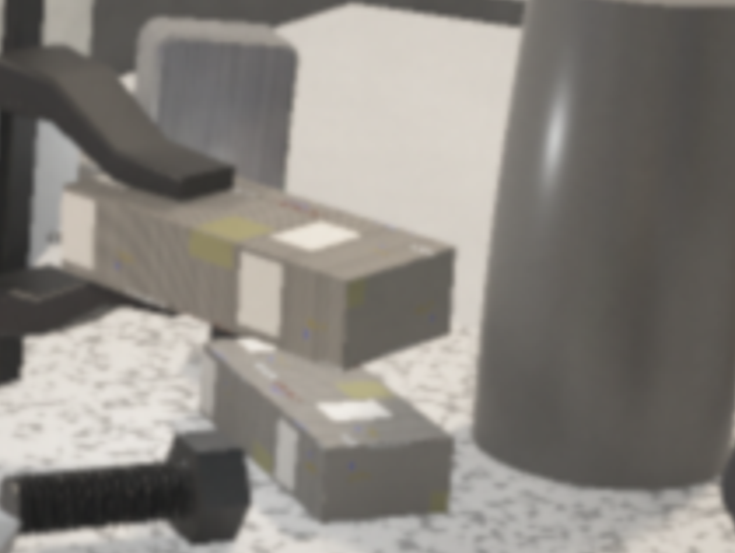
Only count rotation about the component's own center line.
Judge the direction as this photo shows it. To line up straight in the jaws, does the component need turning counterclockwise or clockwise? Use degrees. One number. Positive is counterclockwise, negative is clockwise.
-3
